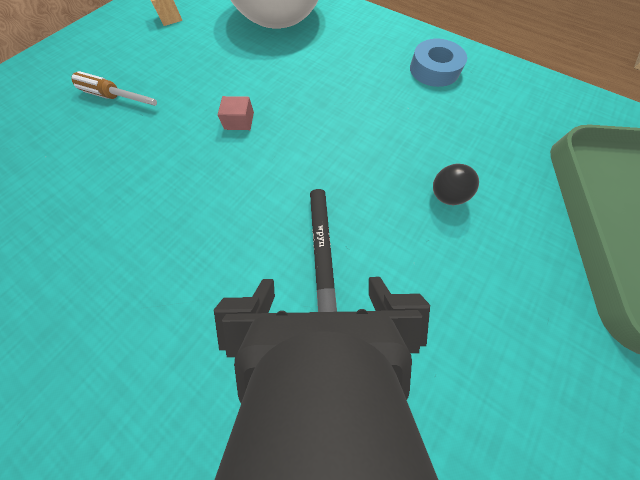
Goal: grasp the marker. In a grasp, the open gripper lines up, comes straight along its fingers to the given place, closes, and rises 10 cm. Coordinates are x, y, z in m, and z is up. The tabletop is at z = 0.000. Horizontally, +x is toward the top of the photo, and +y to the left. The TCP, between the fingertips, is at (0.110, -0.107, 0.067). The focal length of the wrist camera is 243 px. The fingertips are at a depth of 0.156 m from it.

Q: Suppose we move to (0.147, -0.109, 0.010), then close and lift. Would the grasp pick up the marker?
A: Yes.
